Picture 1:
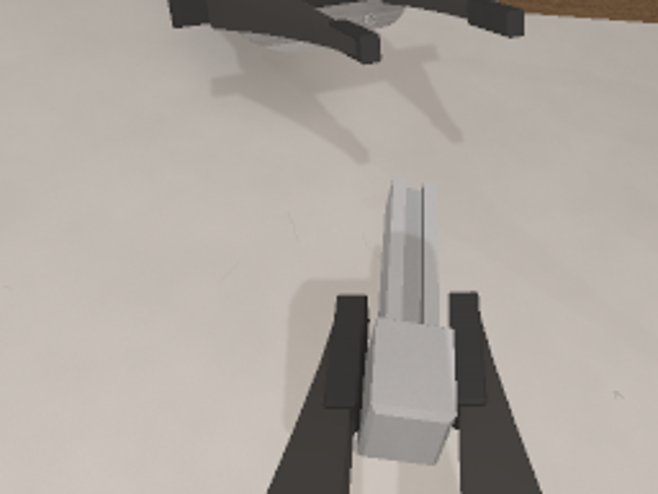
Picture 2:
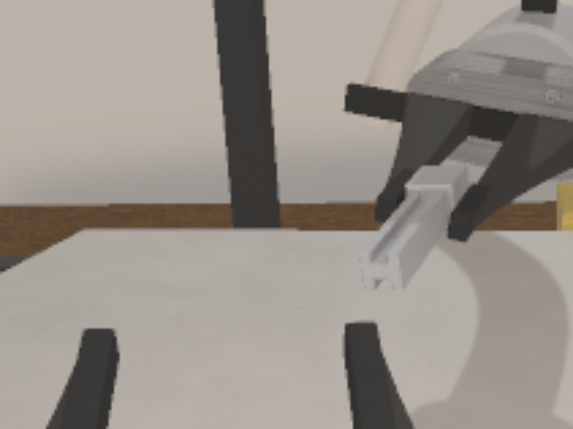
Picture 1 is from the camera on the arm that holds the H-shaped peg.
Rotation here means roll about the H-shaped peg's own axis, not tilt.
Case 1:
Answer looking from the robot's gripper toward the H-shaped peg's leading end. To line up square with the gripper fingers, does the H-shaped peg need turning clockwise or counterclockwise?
counterclockwise

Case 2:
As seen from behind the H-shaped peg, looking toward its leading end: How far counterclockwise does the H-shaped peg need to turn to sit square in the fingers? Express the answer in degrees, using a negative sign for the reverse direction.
15

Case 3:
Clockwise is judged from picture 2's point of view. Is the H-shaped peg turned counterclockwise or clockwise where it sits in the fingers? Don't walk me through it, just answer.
counterclockwise
